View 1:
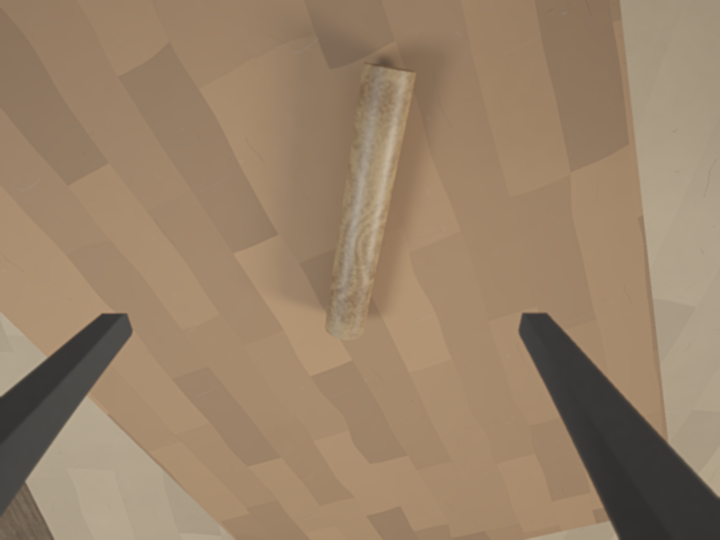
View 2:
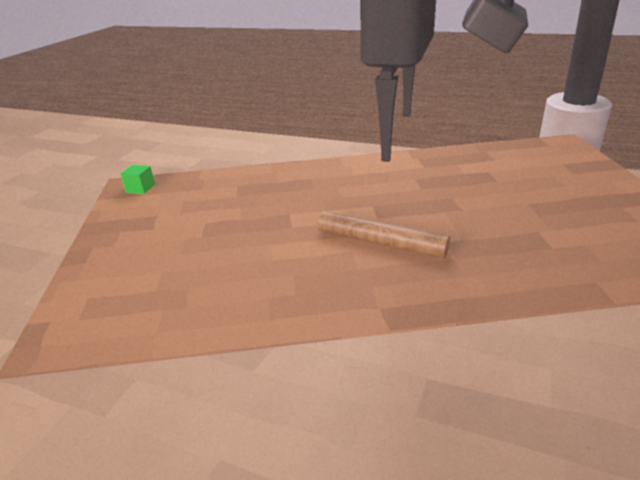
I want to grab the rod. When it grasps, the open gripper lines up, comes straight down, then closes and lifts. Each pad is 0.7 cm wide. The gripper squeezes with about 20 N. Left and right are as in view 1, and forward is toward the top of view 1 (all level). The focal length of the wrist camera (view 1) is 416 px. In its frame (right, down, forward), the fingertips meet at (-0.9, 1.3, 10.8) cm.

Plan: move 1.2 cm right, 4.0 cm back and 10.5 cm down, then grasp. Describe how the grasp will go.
It's held firmly, and lifts cleanly.

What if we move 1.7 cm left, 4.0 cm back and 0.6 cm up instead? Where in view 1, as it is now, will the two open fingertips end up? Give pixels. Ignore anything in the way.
(97, 445) and (442, 446)

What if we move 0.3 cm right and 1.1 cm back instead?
(152, 354) and (524, 354)

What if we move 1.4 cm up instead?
(101, 357) and (539, 356)
